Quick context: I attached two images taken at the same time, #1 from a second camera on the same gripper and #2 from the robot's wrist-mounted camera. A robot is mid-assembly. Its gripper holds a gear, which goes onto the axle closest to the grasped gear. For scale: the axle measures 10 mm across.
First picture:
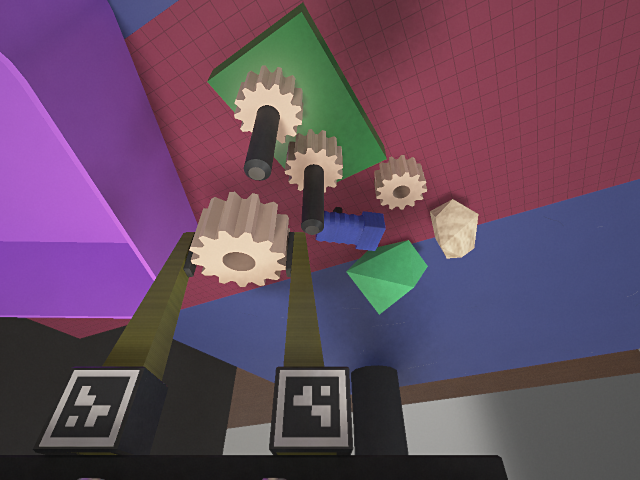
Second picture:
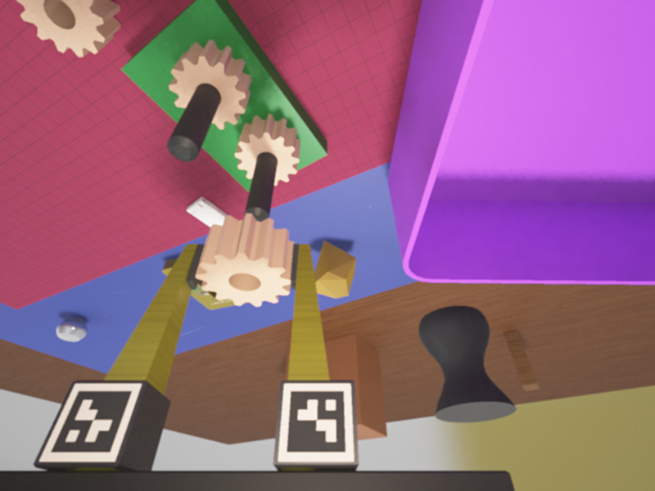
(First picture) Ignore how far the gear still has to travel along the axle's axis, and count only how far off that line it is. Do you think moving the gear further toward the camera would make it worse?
No
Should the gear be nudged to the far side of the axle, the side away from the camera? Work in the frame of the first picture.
No
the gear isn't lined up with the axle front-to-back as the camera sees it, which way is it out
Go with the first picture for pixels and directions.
back, away from the camera
